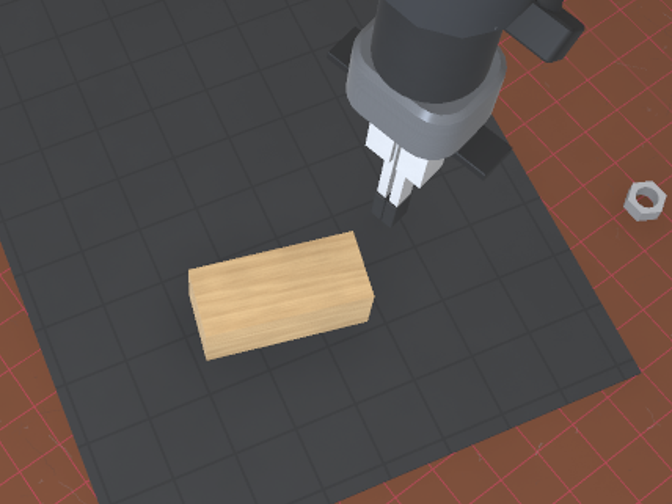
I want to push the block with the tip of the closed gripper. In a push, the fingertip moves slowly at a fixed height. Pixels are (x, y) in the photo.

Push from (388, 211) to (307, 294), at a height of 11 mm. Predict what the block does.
It slides, and turns clockwise by about 10° (seen from above).
